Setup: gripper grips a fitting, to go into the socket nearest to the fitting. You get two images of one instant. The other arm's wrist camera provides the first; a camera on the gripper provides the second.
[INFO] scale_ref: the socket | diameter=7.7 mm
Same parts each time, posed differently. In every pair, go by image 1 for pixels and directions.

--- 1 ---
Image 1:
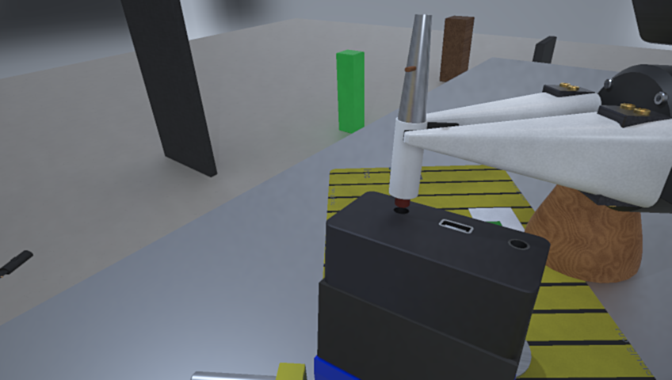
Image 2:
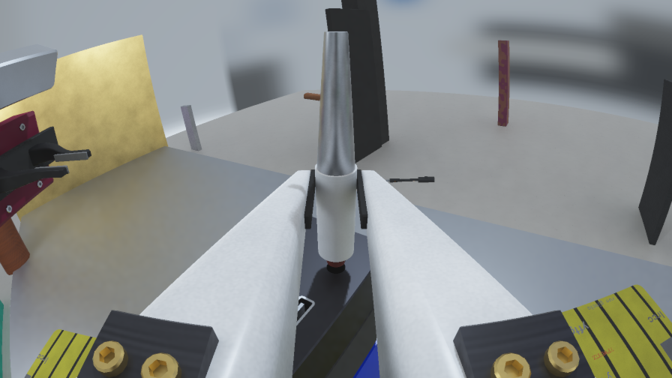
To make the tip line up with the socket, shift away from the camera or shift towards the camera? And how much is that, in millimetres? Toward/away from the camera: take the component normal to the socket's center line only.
0.0 mm
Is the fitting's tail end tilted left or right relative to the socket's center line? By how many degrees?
0.0°
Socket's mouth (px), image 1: (401, 210)
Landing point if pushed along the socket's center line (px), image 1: (401, 210)

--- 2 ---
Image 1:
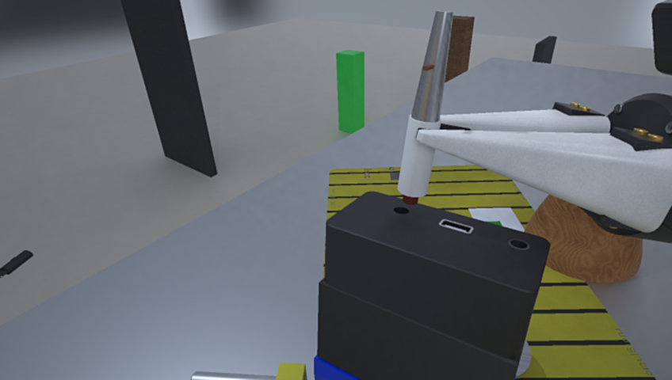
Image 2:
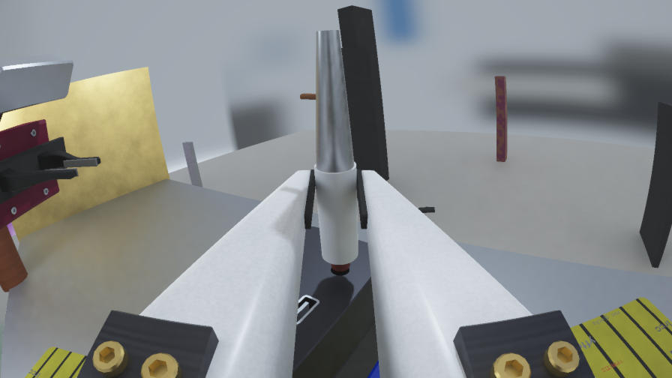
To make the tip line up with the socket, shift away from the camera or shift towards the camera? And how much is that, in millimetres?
0.8 mm towards
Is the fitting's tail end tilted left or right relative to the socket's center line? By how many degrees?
2.9° right
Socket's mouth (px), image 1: (401, 210)
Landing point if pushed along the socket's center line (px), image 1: (408, 210)

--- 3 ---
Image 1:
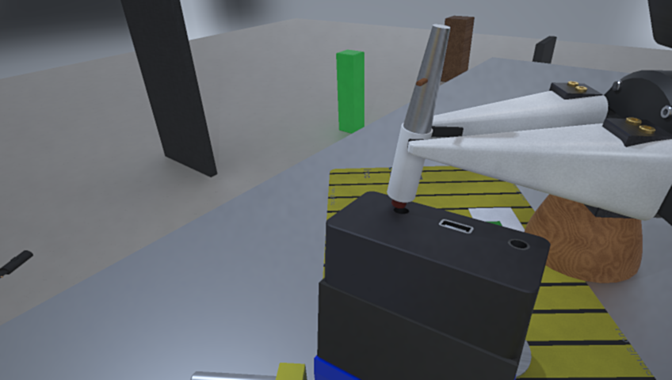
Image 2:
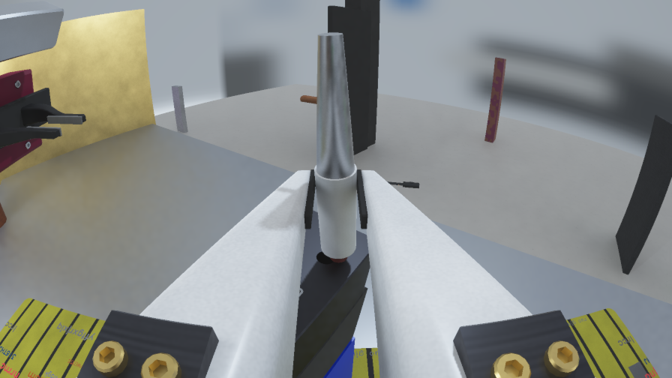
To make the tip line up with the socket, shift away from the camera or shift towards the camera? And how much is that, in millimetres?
5.1 mm towards
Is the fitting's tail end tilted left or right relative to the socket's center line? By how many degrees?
6.0° right
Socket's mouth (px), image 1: (401, 210)
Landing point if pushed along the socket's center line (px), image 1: (398, 205)

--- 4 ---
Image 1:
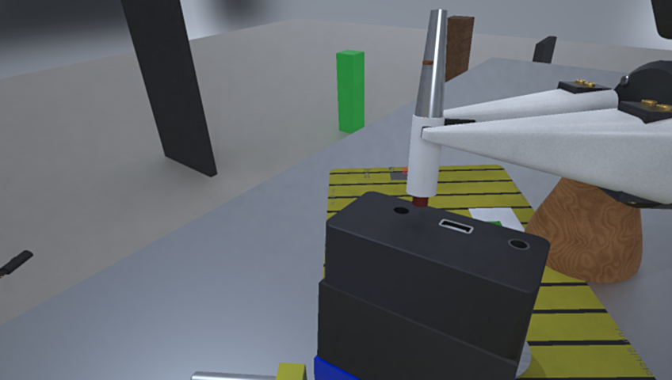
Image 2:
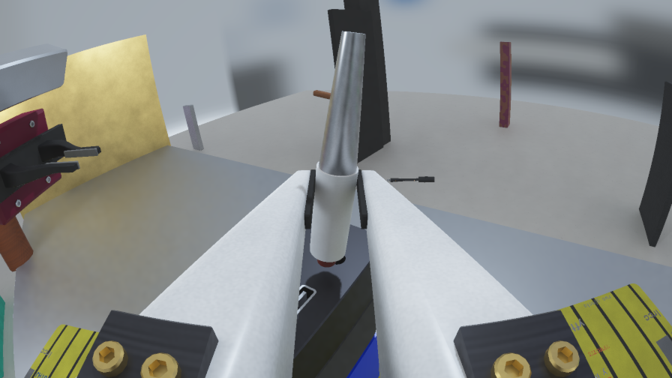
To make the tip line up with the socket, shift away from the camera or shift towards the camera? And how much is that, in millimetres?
2.5 mm away
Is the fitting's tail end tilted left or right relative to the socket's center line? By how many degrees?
1.6° left
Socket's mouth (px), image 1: (401, 210)
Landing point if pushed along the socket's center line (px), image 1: (418, 214)
